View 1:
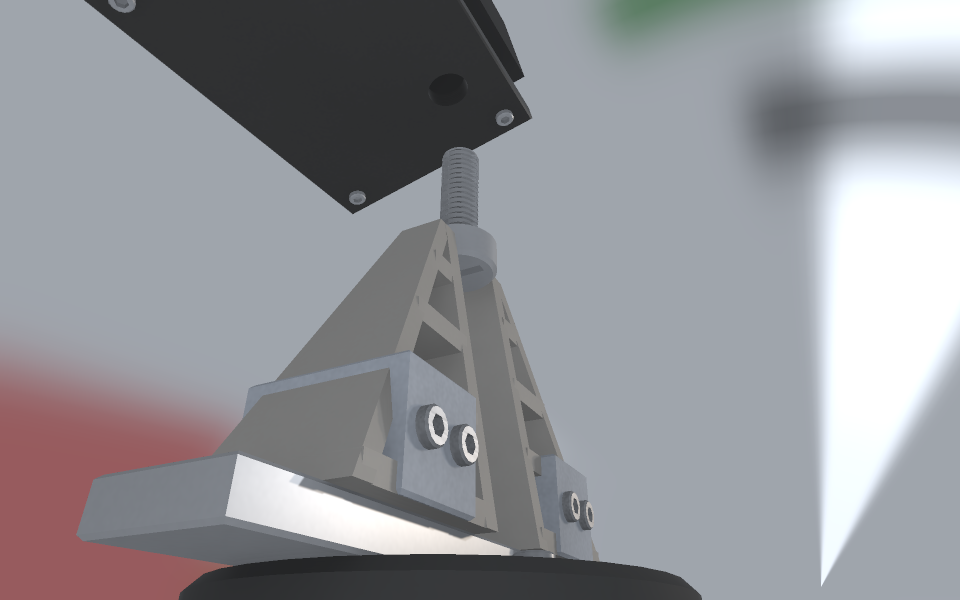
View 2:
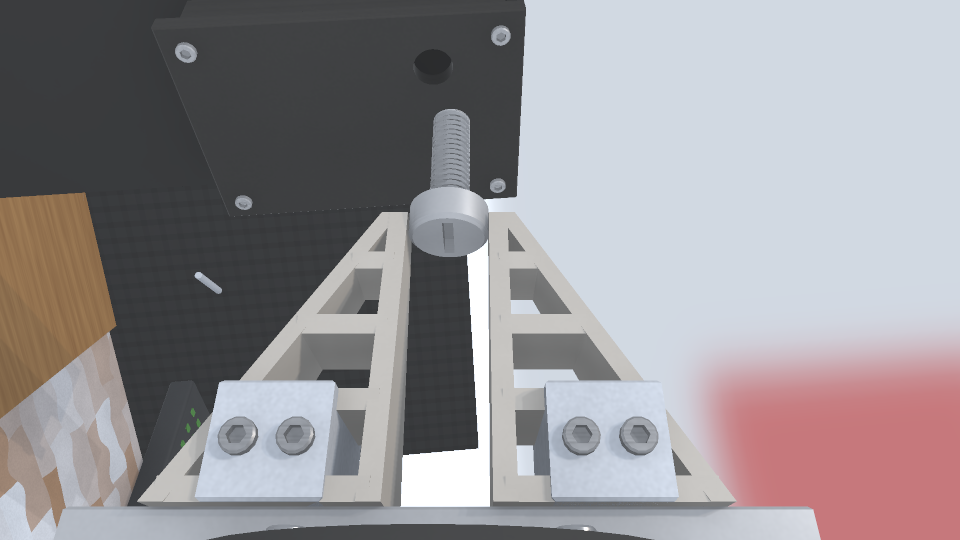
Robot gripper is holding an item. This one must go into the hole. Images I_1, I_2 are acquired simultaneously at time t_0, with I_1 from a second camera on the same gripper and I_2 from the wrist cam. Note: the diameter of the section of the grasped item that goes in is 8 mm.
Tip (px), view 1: (460, 158)
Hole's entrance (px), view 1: (448, 90)
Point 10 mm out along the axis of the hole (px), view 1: (456, 121)
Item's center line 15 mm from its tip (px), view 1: (459, 214)
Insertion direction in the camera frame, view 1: [-0.21, -0.84, 0.50]
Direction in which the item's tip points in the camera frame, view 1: [0.00, -0.86, 0.51]
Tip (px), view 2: (451, 121)
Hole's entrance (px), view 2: (433, 67)
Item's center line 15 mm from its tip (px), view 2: (450, 177)
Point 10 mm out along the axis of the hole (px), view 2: (435, 92)
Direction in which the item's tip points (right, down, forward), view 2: [0.00, -0.86, 0.51]
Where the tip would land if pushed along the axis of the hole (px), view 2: (447, 76)
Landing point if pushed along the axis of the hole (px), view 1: (445, 103)
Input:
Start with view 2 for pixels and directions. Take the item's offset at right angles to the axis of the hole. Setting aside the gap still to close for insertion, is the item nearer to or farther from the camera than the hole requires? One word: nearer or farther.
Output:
farther
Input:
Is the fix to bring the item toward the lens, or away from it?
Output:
Toward the lens, 3 mm.
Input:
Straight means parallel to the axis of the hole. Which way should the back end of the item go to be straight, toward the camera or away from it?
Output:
Toward the camera, by 11°.
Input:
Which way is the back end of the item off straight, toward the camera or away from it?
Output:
Away from the camera, by 11°.
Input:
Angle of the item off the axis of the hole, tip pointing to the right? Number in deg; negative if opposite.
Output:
+5
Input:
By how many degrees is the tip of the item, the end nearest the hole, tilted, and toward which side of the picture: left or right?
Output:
5° to the right
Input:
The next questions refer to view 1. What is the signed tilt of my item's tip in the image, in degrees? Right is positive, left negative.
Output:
12°
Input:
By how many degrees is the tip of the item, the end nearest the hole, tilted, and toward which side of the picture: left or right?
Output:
12° to the right
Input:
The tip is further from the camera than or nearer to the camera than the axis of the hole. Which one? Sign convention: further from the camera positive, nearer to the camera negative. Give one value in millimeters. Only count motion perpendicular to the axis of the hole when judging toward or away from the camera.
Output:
+4
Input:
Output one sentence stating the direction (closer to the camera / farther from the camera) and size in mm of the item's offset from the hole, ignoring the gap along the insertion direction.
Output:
The item is 4 mm farther from the camera.
